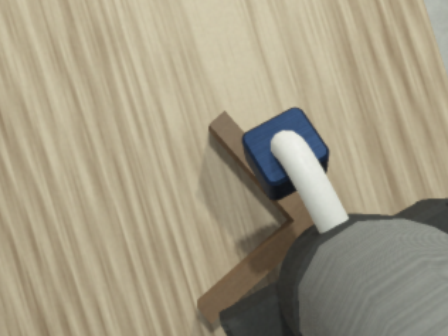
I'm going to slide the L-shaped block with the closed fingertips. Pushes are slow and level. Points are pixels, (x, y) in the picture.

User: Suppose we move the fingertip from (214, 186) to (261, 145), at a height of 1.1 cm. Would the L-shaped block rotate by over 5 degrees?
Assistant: Yes.
